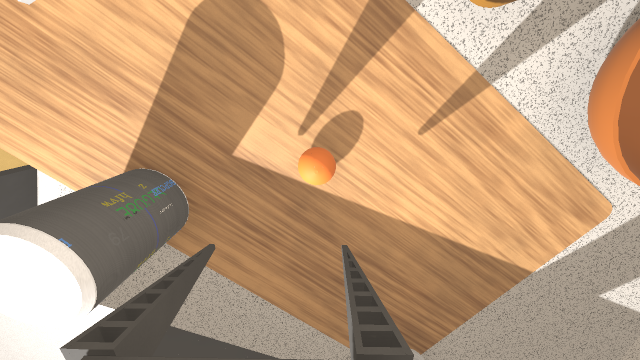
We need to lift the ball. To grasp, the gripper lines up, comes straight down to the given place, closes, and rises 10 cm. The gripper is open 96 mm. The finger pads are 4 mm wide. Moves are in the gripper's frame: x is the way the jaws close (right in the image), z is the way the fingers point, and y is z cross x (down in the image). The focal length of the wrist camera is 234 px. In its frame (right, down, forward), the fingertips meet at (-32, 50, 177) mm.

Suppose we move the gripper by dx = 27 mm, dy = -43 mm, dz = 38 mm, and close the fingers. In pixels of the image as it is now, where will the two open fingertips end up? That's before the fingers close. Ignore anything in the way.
(258, 176) and (371, 176)

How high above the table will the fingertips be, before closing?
25 mm

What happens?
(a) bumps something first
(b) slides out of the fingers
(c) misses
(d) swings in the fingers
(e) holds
b
